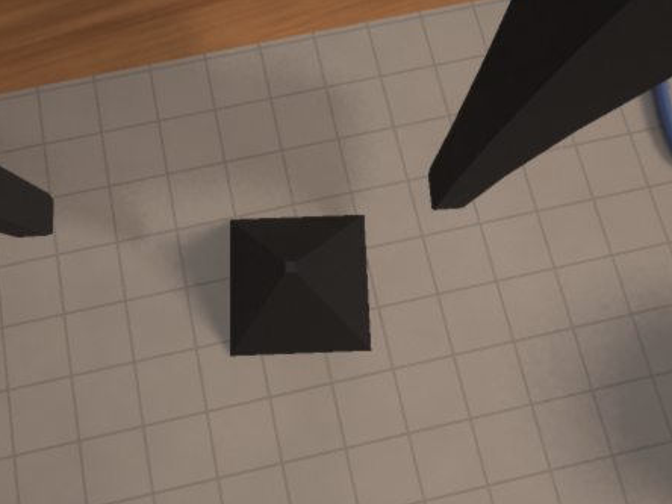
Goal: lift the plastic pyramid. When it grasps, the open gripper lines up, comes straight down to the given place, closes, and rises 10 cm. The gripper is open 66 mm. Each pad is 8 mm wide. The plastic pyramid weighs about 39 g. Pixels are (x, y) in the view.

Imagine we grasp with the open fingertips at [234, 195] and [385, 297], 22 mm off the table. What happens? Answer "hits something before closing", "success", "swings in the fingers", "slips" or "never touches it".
slips
